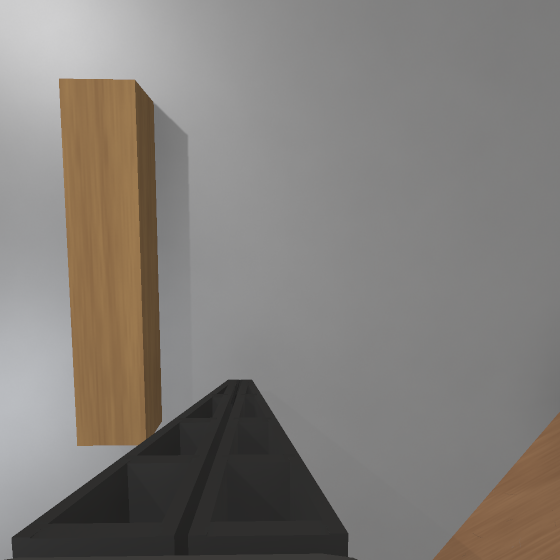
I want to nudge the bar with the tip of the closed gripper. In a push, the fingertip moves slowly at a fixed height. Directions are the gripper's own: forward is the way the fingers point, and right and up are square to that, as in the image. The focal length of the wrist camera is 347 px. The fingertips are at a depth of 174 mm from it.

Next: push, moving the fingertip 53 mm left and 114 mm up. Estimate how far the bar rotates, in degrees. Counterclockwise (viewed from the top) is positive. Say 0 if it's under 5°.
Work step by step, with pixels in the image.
The push goes from [240, 386] to [124, 151].
In the image, it goes mostly up.
The center of mass is at [116, 269].
The push's line passes right of the center of mass.
Pushing up, right of the center of mass, turns it counterclockwise.
Answer: 10

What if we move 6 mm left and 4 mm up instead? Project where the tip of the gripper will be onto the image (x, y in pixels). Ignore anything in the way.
[228, 378]

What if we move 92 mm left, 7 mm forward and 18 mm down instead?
[64, 415]
